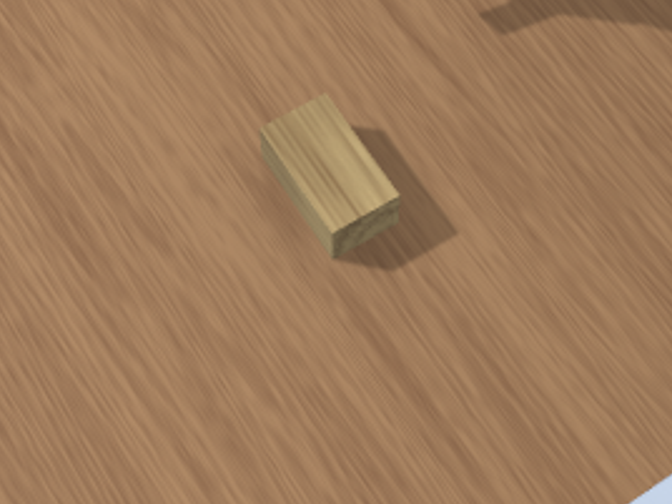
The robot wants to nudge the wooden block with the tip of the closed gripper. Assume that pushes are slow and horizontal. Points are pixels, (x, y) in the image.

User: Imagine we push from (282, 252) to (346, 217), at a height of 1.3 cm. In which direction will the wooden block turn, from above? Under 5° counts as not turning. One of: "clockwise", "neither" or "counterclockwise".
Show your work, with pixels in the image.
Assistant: In the image, it goes mostly right.
The center of mass is at (329, 175).
The push's line passes below the center of mass.
Pushing right, below the center of mass, turns it counterclockwise.
Answer: counterclockwise
